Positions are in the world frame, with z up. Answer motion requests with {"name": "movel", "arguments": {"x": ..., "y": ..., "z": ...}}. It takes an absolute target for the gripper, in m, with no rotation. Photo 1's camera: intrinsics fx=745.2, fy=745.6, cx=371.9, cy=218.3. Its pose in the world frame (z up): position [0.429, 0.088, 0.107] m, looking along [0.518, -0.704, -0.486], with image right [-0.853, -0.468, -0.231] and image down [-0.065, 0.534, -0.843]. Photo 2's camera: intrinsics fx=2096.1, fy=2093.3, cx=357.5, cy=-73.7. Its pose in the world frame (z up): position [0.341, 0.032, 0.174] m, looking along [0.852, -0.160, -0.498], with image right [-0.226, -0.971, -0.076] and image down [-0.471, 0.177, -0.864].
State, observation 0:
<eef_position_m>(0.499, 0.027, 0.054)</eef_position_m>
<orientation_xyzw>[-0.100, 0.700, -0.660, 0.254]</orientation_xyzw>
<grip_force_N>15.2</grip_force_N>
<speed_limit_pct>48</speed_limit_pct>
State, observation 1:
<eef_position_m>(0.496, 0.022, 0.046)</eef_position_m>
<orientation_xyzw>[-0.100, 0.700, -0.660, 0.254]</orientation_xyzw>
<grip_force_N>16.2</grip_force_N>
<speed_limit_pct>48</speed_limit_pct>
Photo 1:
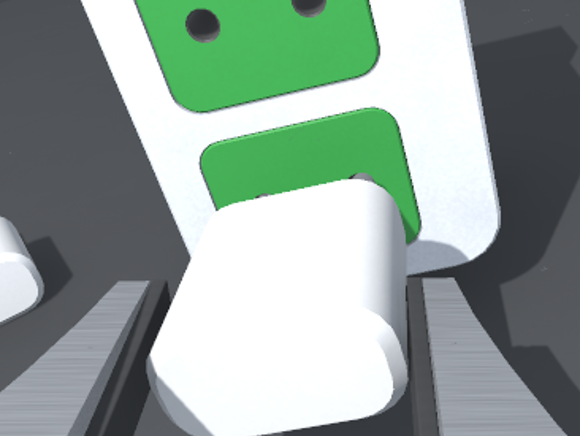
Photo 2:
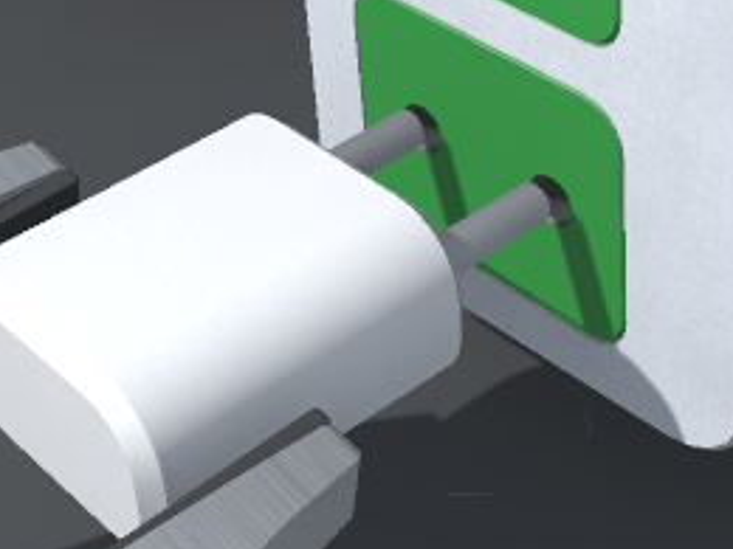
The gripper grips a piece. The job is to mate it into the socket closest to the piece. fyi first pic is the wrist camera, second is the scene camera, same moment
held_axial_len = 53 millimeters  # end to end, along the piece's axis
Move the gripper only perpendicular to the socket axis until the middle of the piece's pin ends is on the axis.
{"name": "movel", "arguments": {"x": 0.497, "y": 0.023, "z": 0.044}}
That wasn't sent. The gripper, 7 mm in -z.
{"name": "movel", "arguments": {"x": 0.496, "y": 0.022, "z": 0.039}}
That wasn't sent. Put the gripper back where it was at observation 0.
{"name": "movel", "arguments": {"x": 0.499, "y": 0.027, "z": 0.054}}
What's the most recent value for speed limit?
48%
